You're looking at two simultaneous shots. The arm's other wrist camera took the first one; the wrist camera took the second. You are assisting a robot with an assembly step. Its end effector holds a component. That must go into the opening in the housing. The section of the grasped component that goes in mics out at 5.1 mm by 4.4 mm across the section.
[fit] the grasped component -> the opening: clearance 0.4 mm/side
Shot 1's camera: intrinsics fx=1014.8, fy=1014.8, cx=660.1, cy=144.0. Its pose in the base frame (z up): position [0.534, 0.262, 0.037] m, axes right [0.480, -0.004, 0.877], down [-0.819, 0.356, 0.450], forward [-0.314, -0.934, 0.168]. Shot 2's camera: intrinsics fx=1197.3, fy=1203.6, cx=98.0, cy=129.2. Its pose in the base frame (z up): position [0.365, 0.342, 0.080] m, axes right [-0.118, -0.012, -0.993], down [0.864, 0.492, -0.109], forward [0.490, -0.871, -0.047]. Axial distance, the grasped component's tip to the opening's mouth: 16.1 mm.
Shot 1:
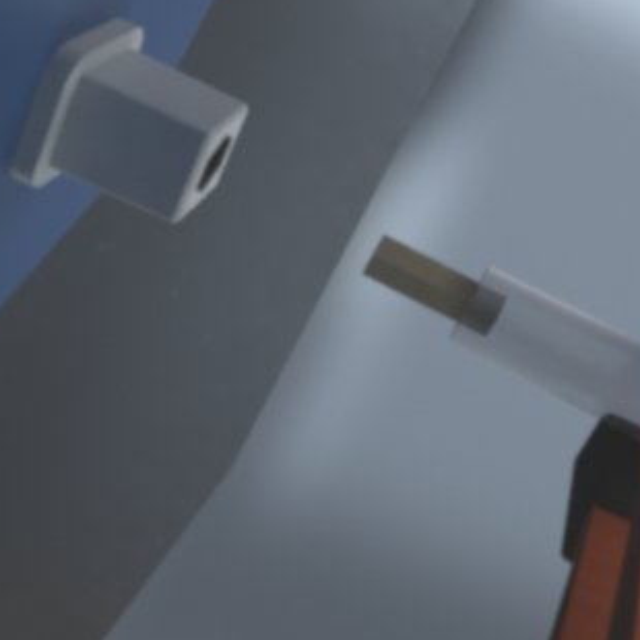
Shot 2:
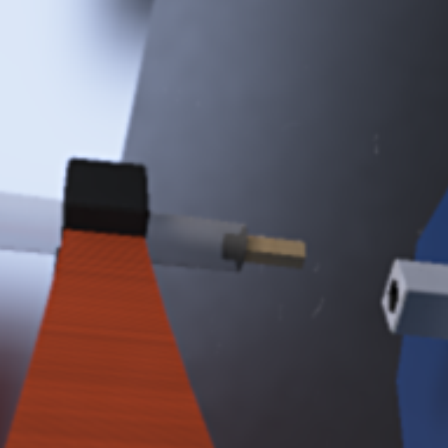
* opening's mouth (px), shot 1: (214, 163)
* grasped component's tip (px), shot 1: (373, 253)
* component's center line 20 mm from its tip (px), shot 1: (552, 345)
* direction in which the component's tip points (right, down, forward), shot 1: [-0.86, -0.48, -0.16]
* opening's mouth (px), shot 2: (393, 296)
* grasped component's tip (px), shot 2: (301, 255)
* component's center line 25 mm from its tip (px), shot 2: (158, 238)
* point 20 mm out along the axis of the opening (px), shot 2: (278, 284)
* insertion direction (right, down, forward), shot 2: [0.99, 0.11, 0.05]
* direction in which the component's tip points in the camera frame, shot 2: [0.99, 0.12, 0.08]
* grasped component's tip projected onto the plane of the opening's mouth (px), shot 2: (393, 265)
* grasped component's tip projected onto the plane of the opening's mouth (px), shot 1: (217, 181)

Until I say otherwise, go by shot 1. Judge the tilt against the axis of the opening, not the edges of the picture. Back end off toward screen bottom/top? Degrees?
Toward screen bottom, 2.0°

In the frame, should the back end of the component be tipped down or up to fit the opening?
up

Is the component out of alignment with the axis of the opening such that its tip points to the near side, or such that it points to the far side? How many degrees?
0.3° to the far side

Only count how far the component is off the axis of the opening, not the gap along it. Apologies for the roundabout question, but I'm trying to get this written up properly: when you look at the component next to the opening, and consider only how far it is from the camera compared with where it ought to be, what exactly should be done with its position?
Move it closer to the camera
